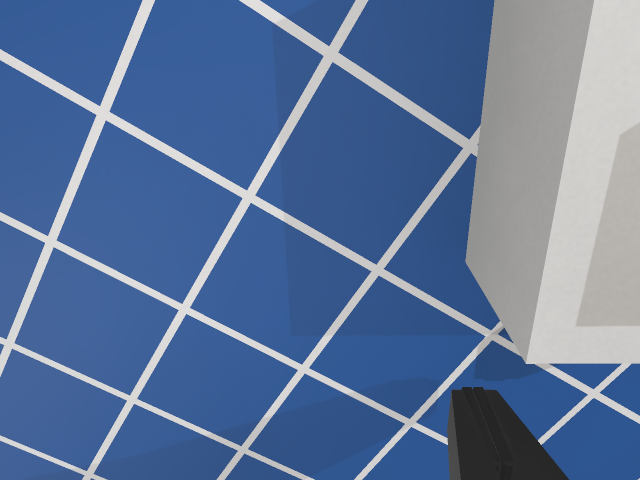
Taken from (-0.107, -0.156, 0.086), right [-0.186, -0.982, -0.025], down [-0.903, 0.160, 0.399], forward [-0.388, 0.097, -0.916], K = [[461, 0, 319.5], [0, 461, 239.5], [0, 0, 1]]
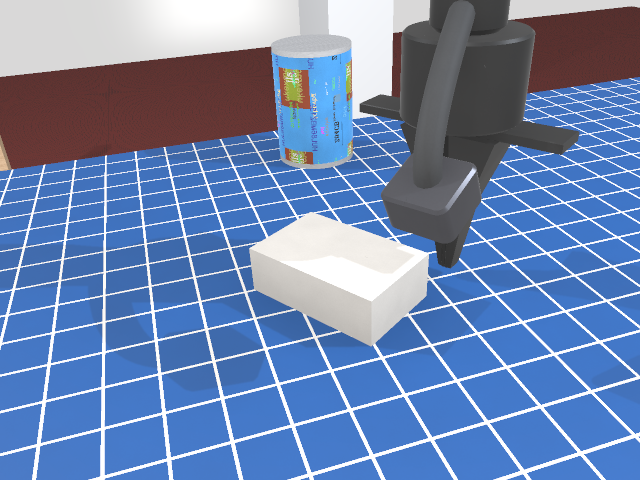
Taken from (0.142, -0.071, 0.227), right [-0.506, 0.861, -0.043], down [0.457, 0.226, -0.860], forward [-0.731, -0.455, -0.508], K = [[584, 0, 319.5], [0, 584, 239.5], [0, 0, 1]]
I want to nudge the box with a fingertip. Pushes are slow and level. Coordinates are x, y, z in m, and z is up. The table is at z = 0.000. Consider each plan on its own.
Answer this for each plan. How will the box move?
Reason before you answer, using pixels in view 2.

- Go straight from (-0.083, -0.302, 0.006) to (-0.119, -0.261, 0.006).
Center of mass: (338, 272)
Path: (204, 293) to (286, 282)
Looking along the push, its line passes 0.012 m left of the center of mass.
Pushing on the left turns it clockwise.
Answer: It slides, and turns clockwise by about 15° (seen from above).

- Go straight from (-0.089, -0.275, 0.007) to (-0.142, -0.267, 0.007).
Center of mass: (338, 272)
Path: (242, 298) to (297, 262)
Looking along the push, its line passes 0.040 m left of the center of mass.
Pushing on the left turns it clockwise.
Answer: It slides, and turns clockwise by about 30° (seen from above).

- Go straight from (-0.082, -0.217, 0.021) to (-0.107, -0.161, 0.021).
Center of mass: (338, 272)
Path: (313, 311) to (421, 316)
Looking along the push, its line passes 0.049 m right of the center of mass.
Pushing on the right turns it counterclockwise.
Answer: It slides, and turns counterclockwise by about 15° (seen from above).

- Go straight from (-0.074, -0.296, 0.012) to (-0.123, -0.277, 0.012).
Center of mass: (338, 272)
Path: (200, 295) to (269, 265)
Looking along the push, its line passes 0.042 m left of the center of mass.
Pushing on the left turns it clockwise.
Answer: It slides, and turns clockwise by about 15° (seen from above).

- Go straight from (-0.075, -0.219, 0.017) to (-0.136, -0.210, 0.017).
Center of mass: (338, 272)
Path: (304, 324) to (366, 275)
Looking along the push, its line passes 0.018 m right of the center of mass.
Pushing on the right turns it counterclockwise.
Answer: It slides, and turns counterclockwise by about 30° (seen from above).

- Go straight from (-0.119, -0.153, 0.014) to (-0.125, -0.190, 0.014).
Center of mass: (338, 272)
Path: (441, 317) to (388, 295)
The line of the push goes through the center of mass.
That leaves almost no lever to turn it.
Answer: It slides along with almost no turn.
